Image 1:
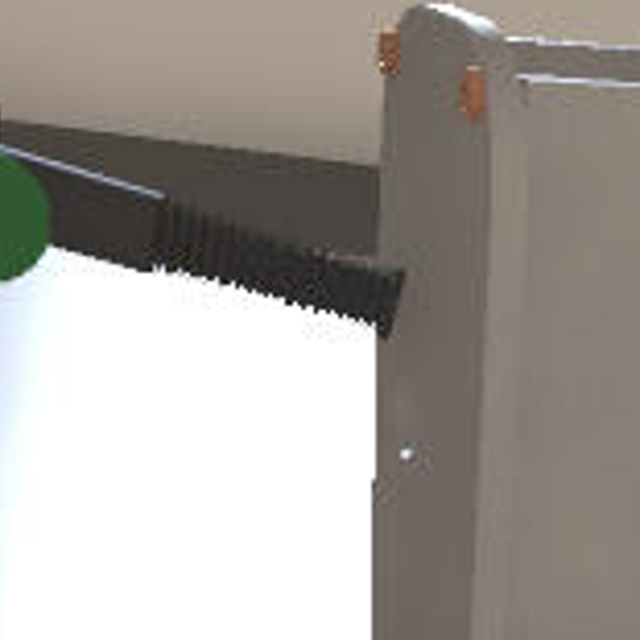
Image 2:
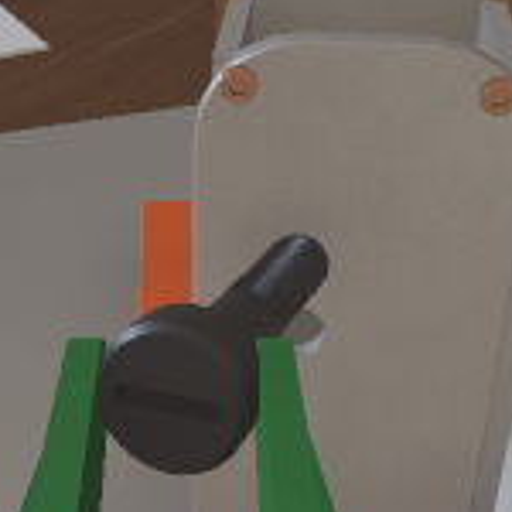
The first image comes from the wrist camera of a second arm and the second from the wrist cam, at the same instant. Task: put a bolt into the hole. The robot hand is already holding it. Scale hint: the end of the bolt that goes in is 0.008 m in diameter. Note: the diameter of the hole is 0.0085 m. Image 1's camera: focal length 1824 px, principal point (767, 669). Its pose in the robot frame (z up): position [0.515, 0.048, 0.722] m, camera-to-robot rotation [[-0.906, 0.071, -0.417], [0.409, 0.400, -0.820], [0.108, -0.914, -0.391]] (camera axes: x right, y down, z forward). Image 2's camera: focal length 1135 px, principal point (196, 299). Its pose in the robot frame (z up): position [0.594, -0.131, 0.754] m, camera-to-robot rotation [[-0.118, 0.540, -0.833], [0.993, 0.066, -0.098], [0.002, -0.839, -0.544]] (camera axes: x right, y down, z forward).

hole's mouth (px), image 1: (404, 415)
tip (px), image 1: (395, 305)
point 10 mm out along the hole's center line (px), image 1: (306, 417)
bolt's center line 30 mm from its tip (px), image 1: (85, 214)
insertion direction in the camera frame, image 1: [0.91, -0.07, 0.42]
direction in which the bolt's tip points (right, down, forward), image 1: [0.93, 0.23, 0.29]
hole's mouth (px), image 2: (292, 332)
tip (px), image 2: (299, 262)
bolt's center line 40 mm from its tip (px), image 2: (189, 379)
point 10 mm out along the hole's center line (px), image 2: (288, 376)
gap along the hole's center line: 1 mm
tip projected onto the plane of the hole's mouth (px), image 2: (300, 257)
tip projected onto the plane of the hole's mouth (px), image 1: (408, 305)
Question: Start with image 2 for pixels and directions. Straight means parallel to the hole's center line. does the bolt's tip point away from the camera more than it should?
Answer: yes
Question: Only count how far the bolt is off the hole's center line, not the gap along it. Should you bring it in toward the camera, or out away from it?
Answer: Out away from it
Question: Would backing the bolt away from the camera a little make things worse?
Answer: No
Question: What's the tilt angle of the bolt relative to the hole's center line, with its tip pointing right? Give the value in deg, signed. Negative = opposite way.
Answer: 14
